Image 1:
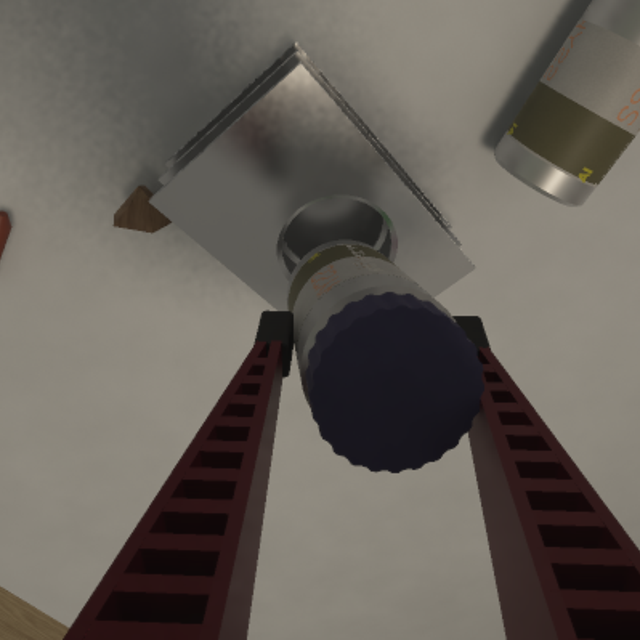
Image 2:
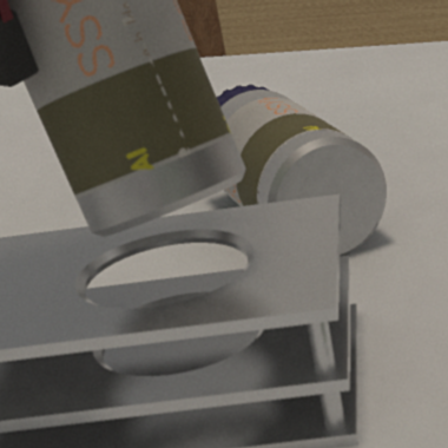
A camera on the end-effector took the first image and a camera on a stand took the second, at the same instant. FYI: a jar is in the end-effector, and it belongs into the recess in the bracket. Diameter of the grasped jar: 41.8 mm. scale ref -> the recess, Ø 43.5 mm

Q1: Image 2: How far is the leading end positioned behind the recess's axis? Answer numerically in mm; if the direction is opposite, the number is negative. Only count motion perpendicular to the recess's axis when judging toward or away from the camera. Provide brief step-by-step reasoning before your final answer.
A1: Image 2: leading end at (172, 207), recess at (165, 266)
Image 1: leading end at (342, 294), recess at (337, 250)
Let g be the gap along the axis, d the offset away from image 2's camera, and s the offset to the right in image 2
s ≈ 5.1 mm
In image 2 it looks 14.0 mm out along the axis: 0.92 g + 0.39 d = 14.0
In image 1 it looks 16.5 mm out along the axis: 0.52 g - 0.58 d + 0.63 s = 16.5
Solving: g = 18.1 mm, d = -6.7 mm
Answer: -6.7
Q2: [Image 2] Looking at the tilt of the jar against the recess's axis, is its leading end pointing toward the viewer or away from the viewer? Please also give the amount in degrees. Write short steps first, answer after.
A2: If it were straight, the jar would be seen about 70° from end-on
It's seen about 87° from end-on
Its rear end leans 87 - 70 = 17° away from the viewer, so its leading end points toward the viewer
Answer: toward, 17°
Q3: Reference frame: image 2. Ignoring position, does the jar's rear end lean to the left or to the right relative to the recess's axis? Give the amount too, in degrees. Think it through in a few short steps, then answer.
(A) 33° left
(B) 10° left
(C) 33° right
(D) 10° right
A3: Leading end at (172, 207)
50 mm back along its center line: (89, 16)
If it were straight, that would be at (127, 8)
The difference has a component of 38.3 px to the left
At about 4.26 px/mm, that's 38.3 / 4.26 = 9.0 mm
Its rear end leans asin(9.0 / 50) = 10° that way, so its leading end points to the right
Answer: B
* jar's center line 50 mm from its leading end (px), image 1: (368, 339)
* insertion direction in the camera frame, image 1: [-0.10, -0.52, 0.85]
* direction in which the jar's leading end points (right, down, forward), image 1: [-0.13, -0.19, 0.97]
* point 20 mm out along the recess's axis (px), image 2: (148, 196)
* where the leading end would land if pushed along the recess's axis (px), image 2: (186, 272)
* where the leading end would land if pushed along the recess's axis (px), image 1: (337, 268)
